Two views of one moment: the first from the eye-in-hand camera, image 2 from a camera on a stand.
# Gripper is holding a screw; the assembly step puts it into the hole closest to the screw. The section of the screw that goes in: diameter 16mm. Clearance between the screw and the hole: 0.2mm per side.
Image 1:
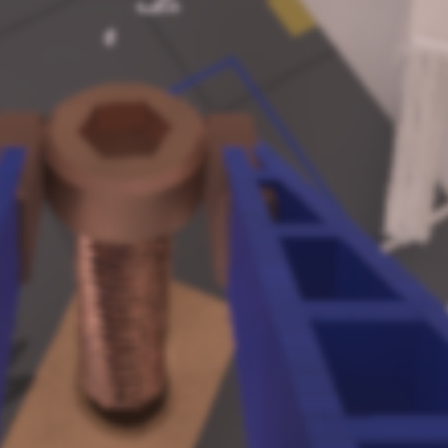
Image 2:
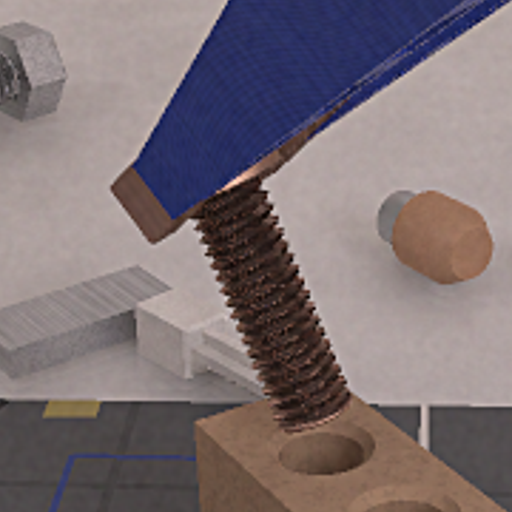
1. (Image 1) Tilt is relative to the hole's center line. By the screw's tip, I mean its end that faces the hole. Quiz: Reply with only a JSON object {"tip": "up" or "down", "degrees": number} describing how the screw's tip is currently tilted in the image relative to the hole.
{"tip": "down", "degrees": 24}
